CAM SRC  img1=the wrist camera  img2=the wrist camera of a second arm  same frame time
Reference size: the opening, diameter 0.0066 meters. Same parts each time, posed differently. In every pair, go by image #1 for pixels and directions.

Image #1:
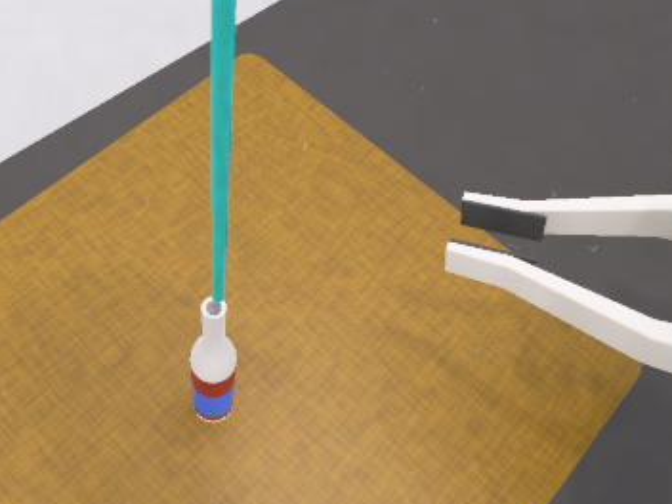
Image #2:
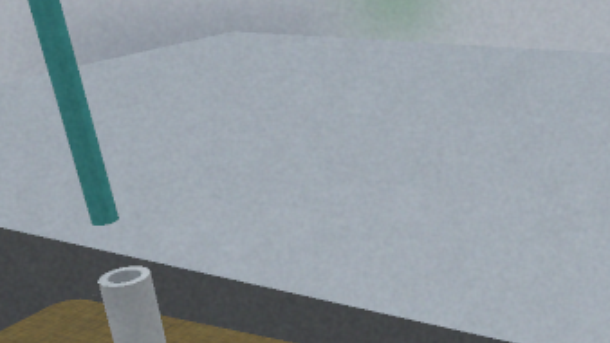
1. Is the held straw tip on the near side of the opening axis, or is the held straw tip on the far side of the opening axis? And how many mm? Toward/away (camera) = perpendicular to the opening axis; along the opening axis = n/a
1 mm to the near side

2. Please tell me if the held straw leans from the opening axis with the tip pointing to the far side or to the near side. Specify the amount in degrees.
2° to the far side

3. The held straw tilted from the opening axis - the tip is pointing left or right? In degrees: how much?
0°

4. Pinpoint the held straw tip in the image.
(218, 296)

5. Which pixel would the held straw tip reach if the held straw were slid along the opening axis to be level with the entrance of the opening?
(217, 309)

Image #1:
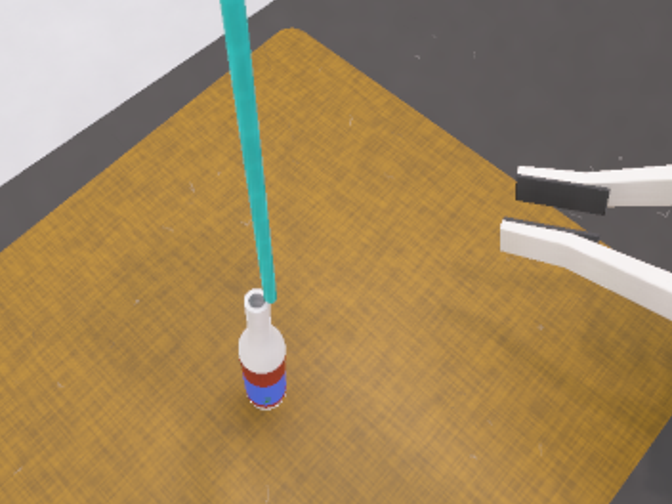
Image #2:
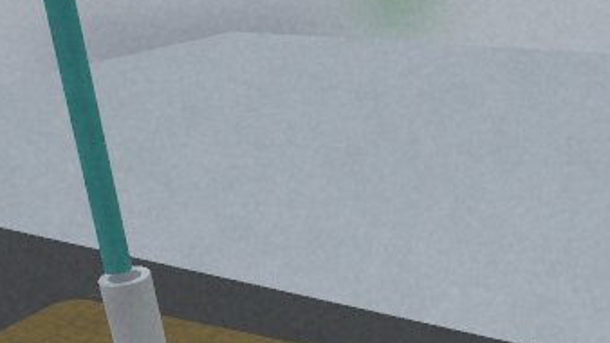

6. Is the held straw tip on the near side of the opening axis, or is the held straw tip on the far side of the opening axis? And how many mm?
1 mm to the near side

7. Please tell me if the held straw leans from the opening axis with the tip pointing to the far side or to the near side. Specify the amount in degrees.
1° to the near side

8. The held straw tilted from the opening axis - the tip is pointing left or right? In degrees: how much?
2° right

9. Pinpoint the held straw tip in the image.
(270, 297)

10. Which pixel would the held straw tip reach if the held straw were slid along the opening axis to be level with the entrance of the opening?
(270, 301)

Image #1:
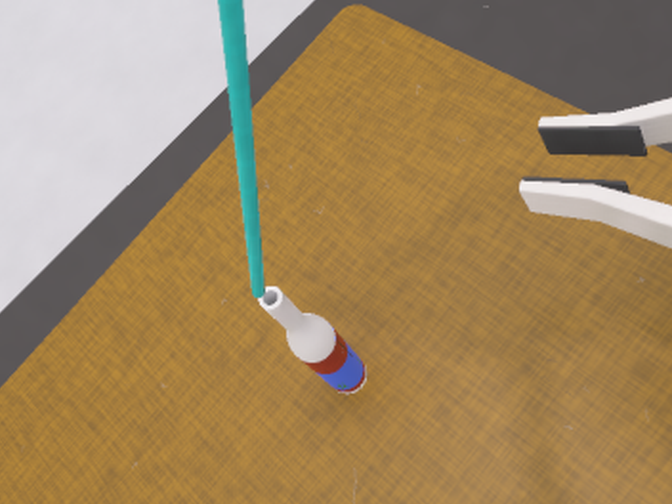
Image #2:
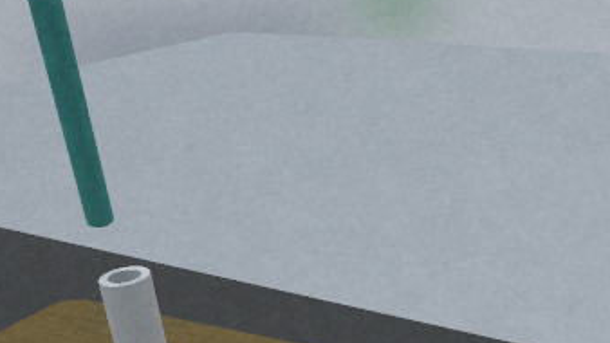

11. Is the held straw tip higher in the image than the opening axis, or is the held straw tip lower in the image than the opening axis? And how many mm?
2 mm lower

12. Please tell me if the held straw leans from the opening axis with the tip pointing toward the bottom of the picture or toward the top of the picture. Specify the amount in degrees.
2° down

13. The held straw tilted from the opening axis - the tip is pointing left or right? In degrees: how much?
18° left

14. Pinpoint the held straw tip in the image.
(258, 292)

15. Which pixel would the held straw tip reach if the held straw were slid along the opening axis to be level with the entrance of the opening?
(269, 302)

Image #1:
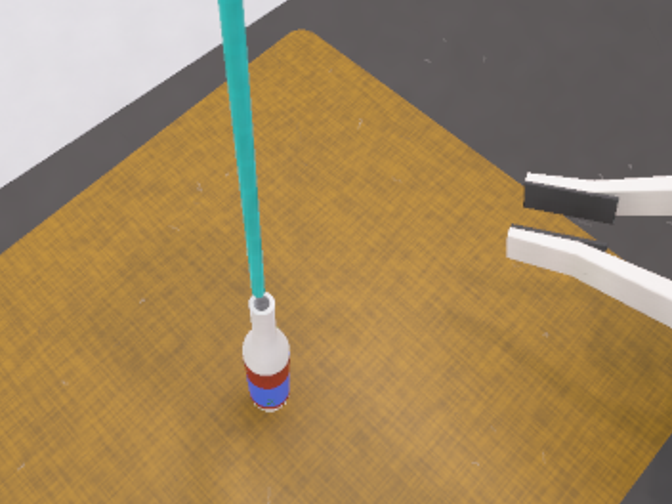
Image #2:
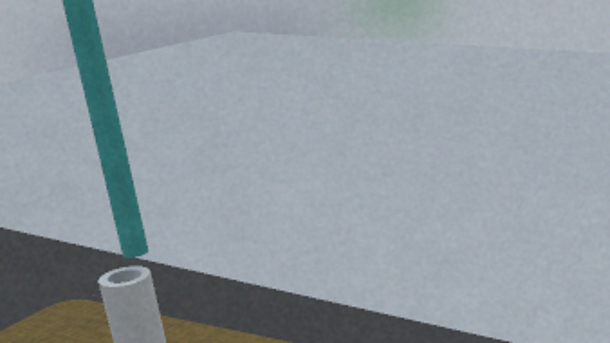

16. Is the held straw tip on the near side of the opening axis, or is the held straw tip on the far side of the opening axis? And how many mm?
3 mm to the far side

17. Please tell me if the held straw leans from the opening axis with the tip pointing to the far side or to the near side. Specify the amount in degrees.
0°

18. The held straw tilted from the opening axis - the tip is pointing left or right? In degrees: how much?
0°

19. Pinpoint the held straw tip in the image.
(258, 292)

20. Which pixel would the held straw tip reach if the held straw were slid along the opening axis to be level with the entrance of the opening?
(258, 296)
